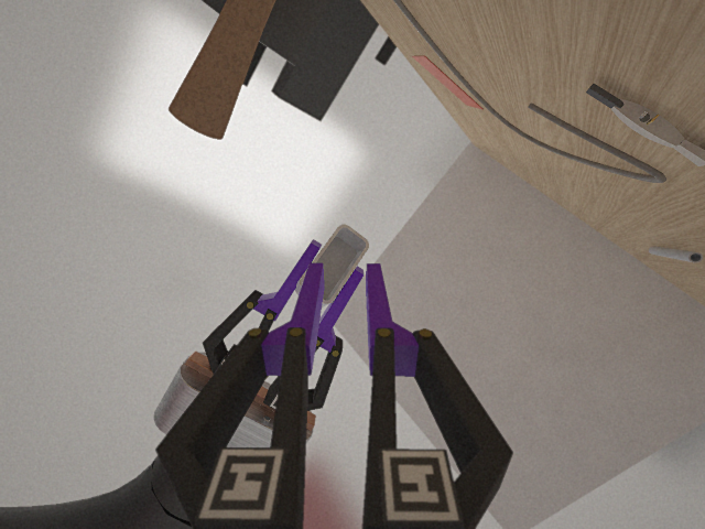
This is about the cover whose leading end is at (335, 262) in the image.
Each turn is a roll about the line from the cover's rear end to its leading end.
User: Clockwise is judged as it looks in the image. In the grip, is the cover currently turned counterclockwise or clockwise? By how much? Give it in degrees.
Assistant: clockwise, 5 degrees
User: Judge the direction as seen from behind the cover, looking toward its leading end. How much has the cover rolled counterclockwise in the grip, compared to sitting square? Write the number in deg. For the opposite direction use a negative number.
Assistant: 5
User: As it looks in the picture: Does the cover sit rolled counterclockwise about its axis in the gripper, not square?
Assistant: no
